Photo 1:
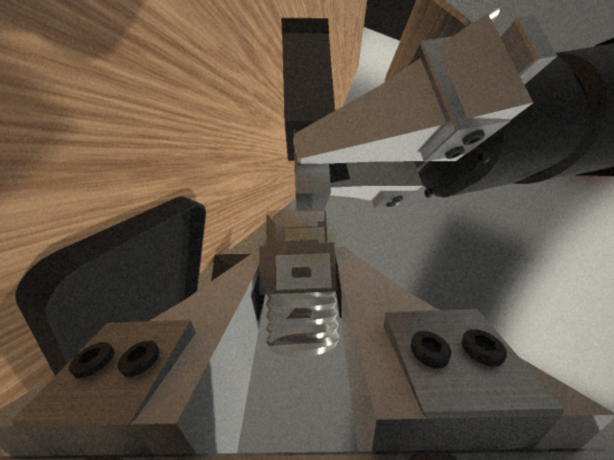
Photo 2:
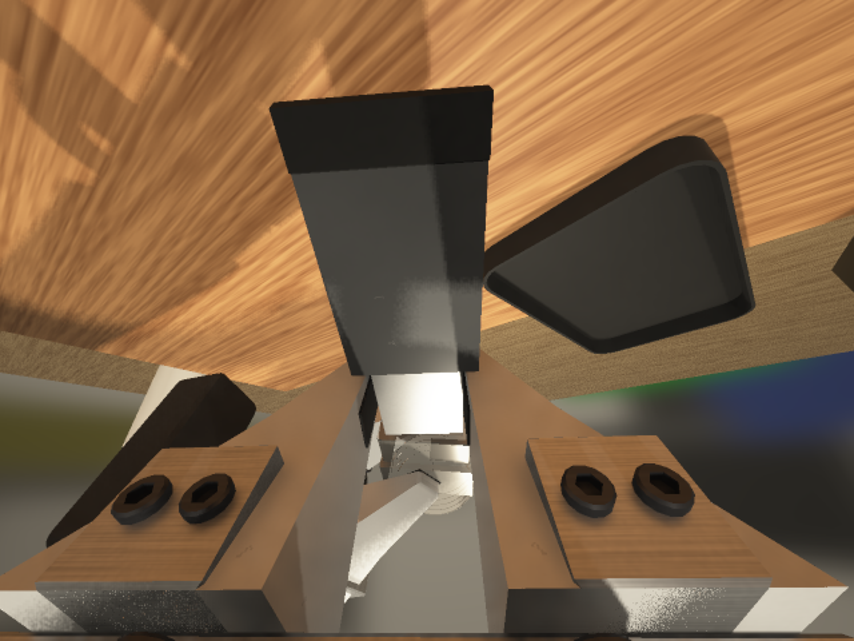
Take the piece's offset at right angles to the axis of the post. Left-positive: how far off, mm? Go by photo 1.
5.3 mm
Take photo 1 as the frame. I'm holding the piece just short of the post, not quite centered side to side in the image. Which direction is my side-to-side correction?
Rightward.
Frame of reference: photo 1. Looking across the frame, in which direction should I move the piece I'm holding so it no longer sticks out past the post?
To the right.
